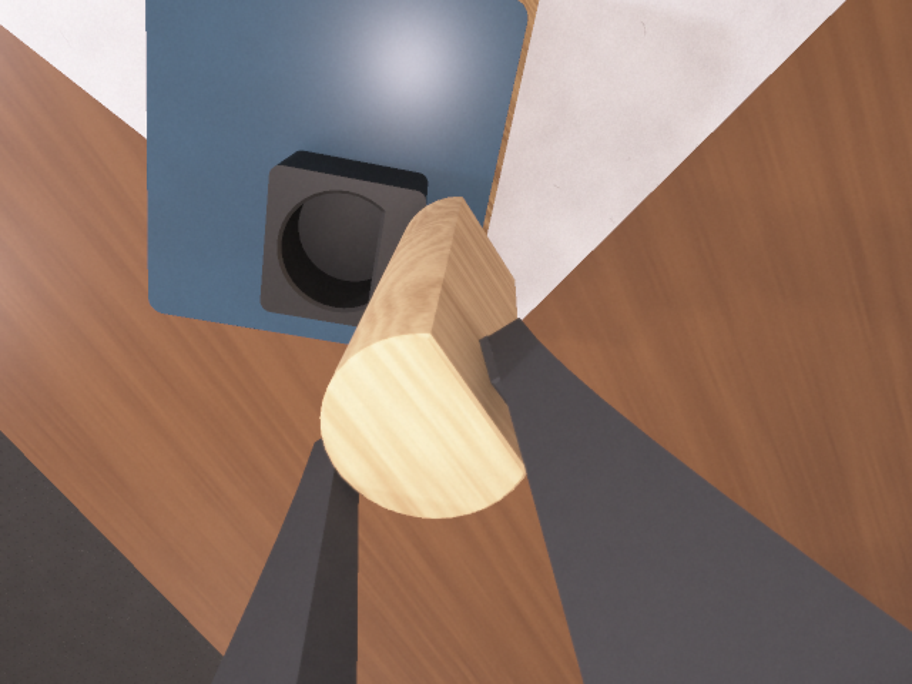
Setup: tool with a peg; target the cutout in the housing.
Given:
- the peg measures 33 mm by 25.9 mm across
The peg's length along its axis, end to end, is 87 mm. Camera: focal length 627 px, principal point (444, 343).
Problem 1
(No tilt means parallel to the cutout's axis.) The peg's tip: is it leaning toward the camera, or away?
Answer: toward
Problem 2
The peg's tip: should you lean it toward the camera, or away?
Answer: away
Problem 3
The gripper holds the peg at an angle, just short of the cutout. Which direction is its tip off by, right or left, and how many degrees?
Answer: Right, 4.6 degrees
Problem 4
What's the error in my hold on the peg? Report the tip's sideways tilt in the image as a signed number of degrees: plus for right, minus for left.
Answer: 4.6°
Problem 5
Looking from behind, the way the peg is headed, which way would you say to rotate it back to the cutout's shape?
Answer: Clockwise.
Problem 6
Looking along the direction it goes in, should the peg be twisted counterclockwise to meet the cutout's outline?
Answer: No.
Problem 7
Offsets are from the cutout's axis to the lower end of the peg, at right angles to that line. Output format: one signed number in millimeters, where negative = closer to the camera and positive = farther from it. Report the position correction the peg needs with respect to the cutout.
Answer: 7.4
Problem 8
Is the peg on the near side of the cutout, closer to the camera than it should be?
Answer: Yes
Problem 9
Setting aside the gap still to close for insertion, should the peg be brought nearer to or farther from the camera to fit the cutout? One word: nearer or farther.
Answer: farther
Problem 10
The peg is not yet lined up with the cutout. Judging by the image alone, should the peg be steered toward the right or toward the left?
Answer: Toward the left
